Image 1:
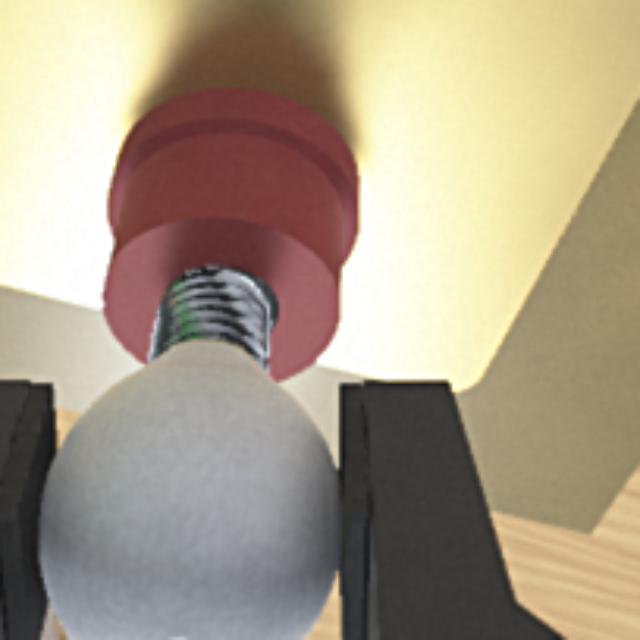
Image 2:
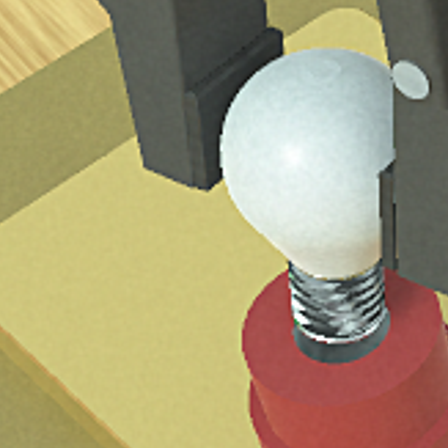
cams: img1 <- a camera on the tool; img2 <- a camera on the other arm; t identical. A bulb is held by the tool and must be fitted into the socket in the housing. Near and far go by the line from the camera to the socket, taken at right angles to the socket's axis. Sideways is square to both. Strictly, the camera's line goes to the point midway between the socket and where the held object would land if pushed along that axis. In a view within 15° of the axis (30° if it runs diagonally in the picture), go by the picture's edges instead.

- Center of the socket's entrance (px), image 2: (341,325)
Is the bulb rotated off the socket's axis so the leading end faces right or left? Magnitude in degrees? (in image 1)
Left, 1°
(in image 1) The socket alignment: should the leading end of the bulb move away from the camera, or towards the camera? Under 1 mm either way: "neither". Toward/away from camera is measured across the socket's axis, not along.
neither
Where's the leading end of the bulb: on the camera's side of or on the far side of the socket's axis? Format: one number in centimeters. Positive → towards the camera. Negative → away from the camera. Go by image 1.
0.1
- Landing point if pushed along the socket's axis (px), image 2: (340,320)
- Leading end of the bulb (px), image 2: (339,314)
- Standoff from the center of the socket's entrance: 0.1 cm
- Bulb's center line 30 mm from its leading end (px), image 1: (189,549)
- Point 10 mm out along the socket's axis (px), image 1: (210,387)
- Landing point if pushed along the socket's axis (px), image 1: (215,302)
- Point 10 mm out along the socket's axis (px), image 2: (326,276)
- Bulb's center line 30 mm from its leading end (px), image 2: (328,132)
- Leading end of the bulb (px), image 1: (214,311)
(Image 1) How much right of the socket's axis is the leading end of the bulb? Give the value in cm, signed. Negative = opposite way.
-0.1
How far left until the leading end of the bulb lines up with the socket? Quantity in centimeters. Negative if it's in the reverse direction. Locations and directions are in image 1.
-0.1
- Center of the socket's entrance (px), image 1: (221,307)
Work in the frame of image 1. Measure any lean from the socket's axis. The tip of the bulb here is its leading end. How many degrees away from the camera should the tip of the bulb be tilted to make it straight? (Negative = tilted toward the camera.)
-11°
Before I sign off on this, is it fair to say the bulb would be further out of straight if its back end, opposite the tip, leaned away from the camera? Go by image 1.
No
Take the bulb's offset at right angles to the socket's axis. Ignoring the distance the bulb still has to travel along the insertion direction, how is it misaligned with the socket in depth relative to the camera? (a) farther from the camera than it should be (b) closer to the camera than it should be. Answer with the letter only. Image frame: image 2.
a
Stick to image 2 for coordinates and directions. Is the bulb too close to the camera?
No.
